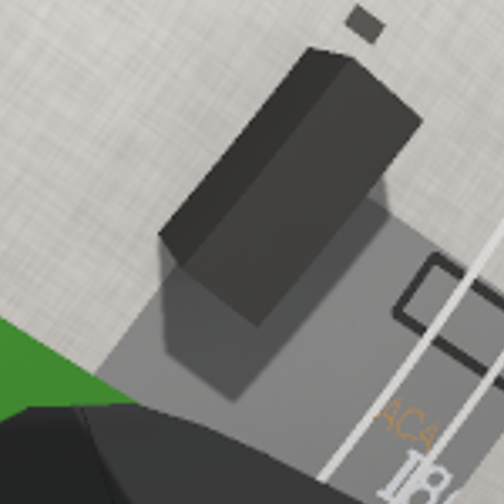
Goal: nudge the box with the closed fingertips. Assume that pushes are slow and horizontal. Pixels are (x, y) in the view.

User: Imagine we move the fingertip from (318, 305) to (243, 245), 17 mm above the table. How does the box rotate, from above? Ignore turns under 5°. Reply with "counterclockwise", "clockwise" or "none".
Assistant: clockwise
